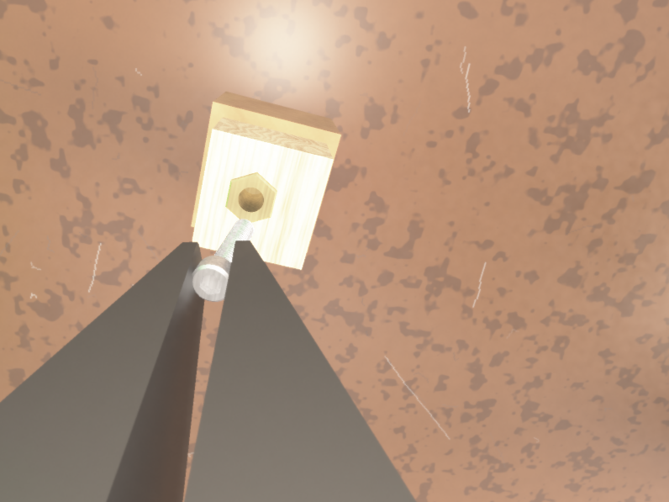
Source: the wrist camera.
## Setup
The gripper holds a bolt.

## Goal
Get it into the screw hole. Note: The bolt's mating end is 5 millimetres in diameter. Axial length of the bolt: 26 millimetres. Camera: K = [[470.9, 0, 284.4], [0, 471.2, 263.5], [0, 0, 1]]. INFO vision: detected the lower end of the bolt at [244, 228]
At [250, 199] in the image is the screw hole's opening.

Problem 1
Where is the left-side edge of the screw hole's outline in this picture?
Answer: [238, 197]
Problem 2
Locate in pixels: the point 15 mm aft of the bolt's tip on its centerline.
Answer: [227, 257]
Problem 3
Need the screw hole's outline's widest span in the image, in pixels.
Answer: 26
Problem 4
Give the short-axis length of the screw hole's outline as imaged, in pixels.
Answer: 25
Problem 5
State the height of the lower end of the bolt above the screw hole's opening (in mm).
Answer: 11.2
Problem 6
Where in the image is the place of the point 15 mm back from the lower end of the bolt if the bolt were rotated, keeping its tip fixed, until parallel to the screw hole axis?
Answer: [238, 254]
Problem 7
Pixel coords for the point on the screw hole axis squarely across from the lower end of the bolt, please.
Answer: [247, 214]
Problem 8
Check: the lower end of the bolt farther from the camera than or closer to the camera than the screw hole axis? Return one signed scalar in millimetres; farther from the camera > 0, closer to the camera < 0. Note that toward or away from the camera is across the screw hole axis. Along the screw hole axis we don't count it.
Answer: 3.5
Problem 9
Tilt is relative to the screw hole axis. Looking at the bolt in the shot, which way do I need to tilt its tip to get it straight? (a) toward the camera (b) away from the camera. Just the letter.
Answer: b
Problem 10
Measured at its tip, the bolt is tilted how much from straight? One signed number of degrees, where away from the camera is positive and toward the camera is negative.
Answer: -4°
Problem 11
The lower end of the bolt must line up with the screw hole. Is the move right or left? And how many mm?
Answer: 0.1 mm right
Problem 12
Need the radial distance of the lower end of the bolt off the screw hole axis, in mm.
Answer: 3.5
